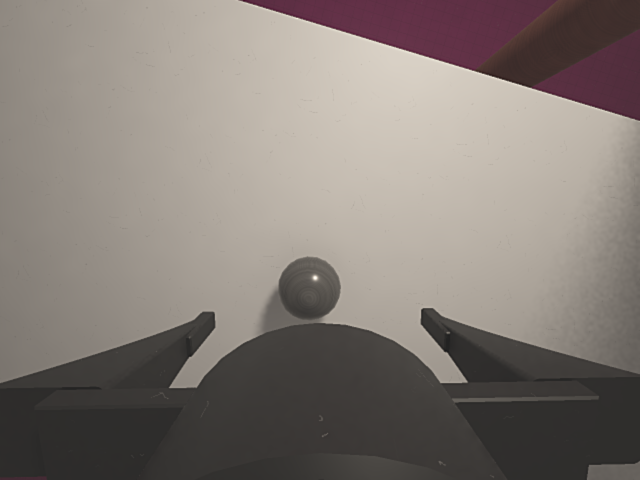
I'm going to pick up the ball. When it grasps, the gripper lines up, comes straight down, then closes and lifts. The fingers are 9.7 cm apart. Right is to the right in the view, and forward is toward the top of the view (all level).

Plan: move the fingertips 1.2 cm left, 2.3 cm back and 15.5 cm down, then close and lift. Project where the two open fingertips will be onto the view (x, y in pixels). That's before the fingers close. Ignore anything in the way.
(260, 276) and (352, 275)

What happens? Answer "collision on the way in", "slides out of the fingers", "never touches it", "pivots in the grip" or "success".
success

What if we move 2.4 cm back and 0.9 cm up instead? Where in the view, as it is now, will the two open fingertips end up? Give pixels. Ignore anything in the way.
(210, 378) and (425, 374)

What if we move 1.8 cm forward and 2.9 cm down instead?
(233, 267) and (402, 265)

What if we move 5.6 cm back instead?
(221, 425) and (414, 421)

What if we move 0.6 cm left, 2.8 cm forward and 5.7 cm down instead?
(235, 242) and (380, 240)

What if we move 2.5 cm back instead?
(218, 368) and (417, 365)

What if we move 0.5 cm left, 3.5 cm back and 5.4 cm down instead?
(240, 334) and (380, 332)

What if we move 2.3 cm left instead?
(165, 319) and (371, 316)

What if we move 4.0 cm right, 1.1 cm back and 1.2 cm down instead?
(301, 329) and (486, 326)
